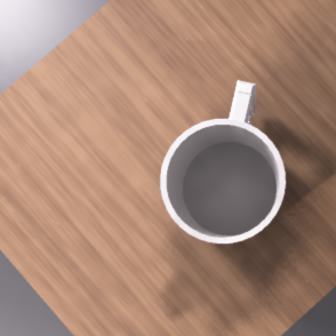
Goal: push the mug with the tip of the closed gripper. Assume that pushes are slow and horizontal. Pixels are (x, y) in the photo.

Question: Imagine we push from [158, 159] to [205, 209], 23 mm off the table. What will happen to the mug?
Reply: It slides, and turns counterclockwise by about 40° (seen from above).
